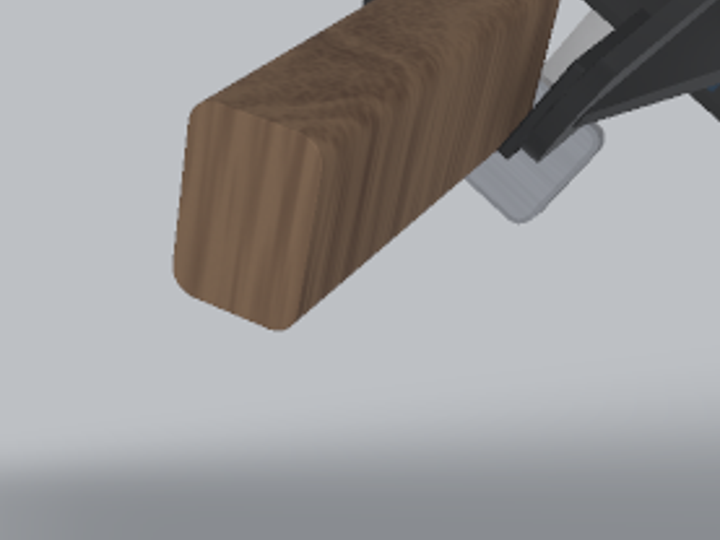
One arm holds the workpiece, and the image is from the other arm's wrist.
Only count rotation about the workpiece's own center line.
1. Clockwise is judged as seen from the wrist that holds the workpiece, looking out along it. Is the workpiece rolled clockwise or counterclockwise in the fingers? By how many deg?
clockwise, 25 degrees
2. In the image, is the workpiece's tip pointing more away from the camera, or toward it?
toward
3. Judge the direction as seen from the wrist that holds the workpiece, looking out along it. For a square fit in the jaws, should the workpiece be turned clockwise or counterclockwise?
counterclockwise
